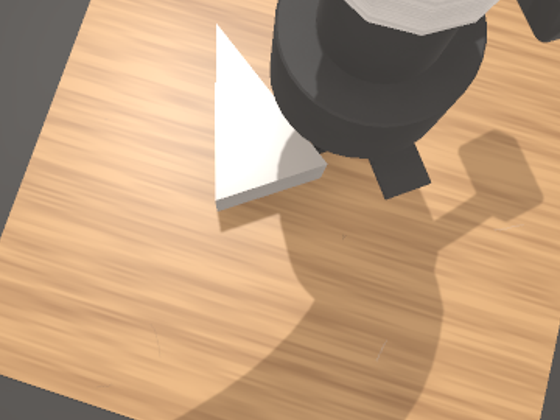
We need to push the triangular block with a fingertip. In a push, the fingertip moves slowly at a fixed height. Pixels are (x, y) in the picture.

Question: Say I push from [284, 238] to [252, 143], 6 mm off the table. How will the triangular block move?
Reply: It slides along with almost no turn.

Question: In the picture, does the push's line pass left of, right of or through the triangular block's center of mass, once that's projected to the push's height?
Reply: Through it

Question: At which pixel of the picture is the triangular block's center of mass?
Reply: [251, 136]

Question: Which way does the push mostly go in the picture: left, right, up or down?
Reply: up
